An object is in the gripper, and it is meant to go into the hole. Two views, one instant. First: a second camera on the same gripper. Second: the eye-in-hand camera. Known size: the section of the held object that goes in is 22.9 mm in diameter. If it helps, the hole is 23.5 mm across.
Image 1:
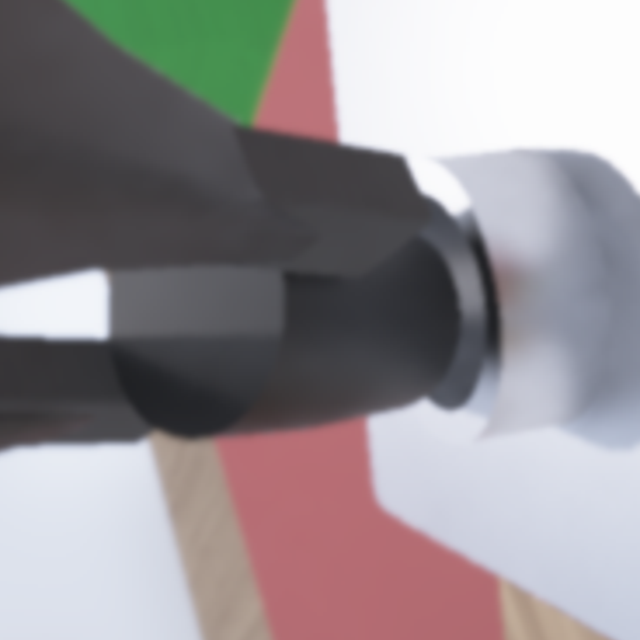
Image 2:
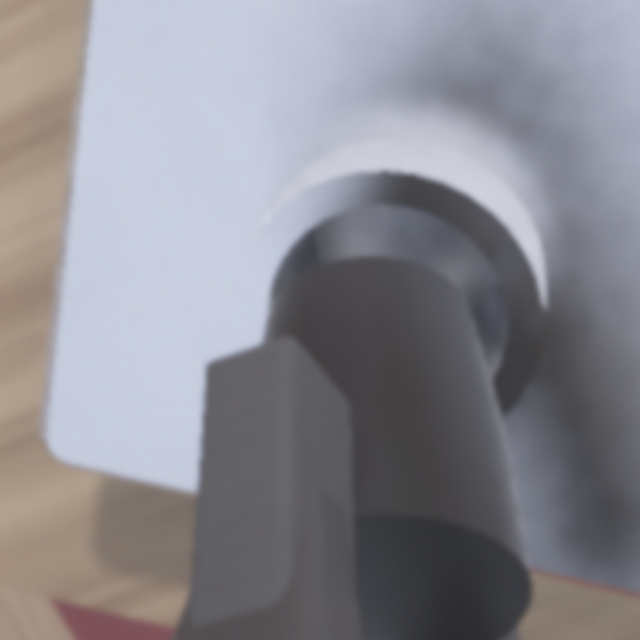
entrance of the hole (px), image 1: x=432, y=301
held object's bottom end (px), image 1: x=388, y=319
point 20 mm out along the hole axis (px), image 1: x=253, y=329
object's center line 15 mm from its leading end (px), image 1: x=289, y=313
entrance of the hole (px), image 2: x=386, y=320
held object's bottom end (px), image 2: x=368, y=326
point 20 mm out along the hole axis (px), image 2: x=358, y=410
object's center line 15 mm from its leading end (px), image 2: x=373, y=459
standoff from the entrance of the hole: 5 mm
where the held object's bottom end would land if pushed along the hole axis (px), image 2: x=374, y=308
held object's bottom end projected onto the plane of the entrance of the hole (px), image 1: x=428, y=312

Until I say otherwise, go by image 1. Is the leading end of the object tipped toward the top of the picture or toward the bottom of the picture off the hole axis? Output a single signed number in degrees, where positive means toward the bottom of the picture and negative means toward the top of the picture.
8

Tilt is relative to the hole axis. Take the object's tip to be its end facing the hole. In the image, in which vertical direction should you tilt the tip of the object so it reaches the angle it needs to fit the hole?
Up

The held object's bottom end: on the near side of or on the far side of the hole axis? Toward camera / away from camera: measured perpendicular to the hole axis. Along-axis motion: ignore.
far side

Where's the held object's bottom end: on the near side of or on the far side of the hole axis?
far side

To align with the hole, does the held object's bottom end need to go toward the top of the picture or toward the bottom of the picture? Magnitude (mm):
up, 1 mm

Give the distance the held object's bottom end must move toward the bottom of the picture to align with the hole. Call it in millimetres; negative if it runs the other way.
-1

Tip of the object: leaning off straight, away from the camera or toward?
Away

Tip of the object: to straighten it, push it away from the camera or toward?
Toward

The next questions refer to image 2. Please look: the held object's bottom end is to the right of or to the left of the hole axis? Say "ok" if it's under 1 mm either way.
left
